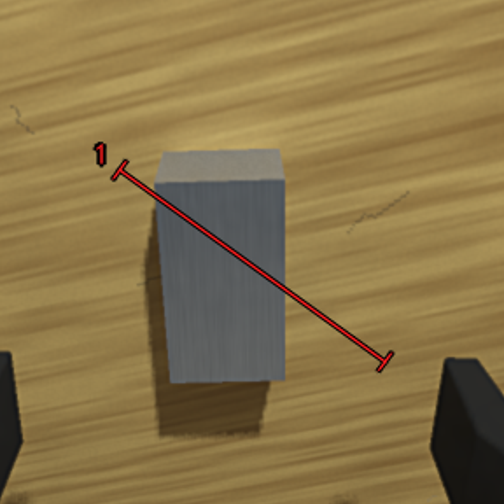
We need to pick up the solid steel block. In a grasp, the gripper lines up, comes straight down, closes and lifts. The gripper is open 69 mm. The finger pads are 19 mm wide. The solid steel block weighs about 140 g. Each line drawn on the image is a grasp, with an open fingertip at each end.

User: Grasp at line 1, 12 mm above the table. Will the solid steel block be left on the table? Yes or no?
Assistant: No
